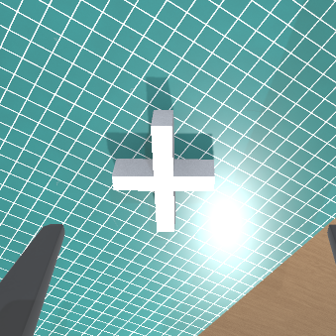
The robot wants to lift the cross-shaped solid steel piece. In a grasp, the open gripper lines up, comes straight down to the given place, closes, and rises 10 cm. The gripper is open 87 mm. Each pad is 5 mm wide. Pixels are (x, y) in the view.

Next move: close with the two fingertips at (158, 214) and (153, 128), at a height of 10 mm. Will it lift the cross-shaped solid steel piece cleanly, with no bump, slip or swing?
No
